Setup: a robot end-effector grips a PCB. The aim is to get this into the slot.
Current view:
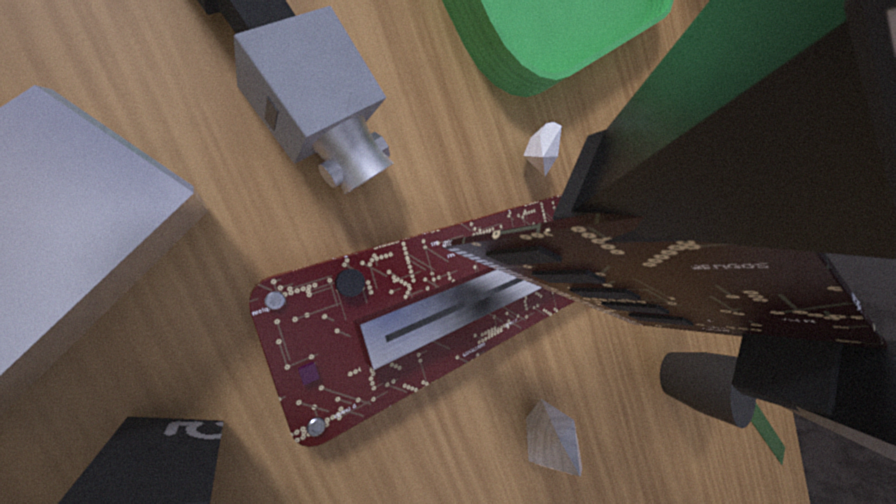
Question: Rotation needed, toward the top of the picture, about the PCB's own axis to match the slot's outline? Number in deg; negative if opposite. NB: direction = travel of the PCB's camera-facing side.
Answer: -34
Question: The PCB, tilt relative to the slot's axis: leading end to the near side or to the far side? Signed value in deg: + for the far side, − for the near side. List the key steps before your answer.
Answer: If it were straight, the PCB would be seen about 50° from end-on
It's seen about 52° from end-on
Its tail end leans 52 - 50 = 2° to the far side, so its leading end points to the near side
So: -2
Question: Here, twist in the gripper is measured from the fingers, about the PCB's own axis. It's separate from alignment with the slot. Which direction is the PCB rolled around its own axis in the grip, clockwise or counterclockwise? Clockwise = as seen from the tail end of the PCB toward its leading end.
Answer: counterclockwise
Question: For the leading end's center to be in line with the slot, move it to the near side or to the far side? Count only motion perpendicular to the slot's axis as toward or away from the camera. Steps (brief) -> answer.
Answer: Leading end at [559, 292], slot at [504, 286]
Gap along the axis ≈ 17.1 mm
Pushed straight in, it lands at [518, 288]
Its miss has a component of 14.1 px to the far side
Scale that way ≈ 2.3 px/mm
Offset = 14.1 / 2.3 = 6.1 mm
So: near side
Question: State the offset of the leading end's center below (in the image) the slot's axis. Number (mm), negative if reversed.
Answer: 0.2
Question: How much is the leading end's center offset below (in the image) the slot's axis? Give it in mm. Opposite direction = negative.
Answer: 0.2
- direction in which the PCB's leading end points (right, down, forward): [-0.56, 0.08, 0.83]
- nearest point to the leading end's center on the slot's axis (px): [544, 289]
